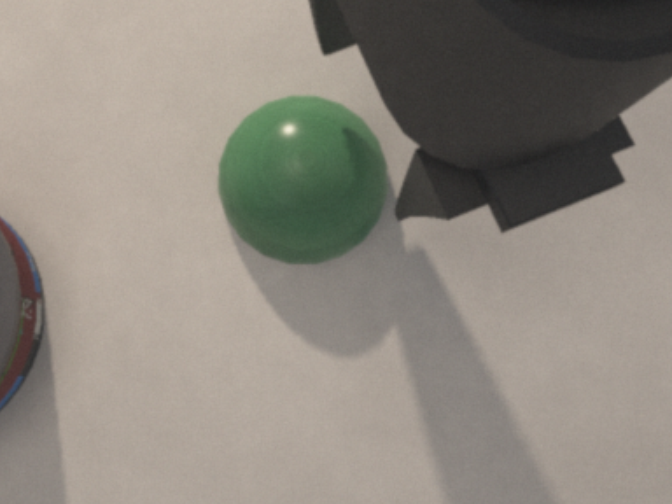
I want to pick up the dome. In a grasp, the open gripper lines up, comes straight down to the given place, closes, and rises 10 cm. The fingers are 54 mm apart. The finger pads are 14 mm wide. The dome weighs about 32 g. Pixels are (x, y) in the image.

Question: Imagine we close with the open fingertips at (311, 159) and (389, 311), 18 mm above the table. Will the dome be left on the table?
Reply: Yes
